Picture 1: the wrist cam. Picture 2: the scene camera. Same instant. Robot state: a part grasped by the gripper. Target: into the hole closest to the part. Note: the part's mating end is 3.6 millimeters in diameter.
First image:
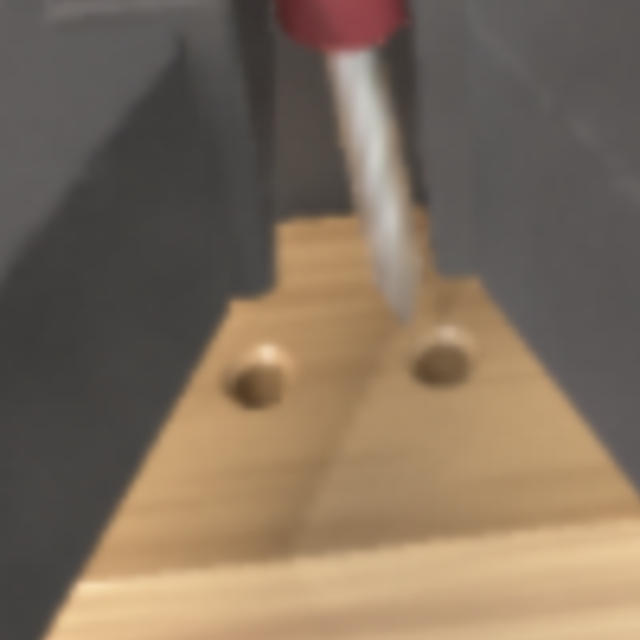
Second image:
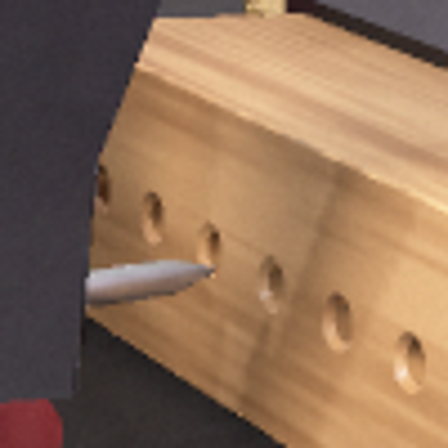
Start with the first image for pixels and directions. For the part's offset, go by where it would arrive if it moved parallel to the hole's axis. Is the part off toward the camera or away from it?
toward
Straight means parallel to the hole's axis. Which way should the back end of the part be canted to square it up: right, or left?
It should be canted right.
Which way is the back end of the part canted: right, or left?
It's canted left.
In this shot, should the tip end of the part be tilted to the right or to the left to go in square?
It should be tilted to the left.
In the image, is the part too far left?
Yes
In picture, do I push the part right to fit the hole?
Yes
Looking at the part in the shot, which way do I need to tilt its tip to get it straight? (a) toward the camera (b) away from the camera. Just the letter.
b
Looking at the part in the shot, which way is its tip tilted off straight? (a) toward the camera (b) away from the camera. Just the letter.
a
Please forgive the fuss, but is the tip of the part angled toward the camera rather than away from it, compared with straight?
Yes
